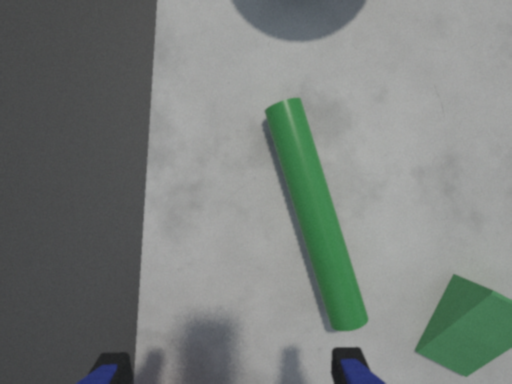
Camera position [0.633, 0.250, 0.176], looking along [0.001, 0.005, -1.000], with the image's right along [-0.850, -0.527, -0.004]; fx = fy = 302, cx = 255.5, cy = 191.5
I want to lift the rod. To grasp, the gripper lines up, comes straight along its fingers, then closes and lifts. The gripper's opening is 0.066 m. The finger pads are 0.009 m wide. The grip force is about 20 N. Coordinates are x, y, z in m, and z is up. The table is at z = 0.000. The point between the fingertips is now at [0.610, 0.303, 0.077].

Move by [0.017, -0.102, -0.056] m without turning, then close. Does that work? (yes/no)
no

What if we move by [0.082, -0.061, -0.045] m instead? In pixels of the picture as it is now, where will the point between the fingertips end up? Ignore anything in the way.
[160, 112]

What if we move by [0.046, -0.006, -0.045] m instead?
[164, 249]

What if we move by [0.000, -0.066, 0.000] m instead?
[336, 193]

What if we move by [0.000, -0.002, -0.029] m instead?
[239, 320]

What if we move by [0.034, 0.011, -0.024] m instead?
[151, 307]
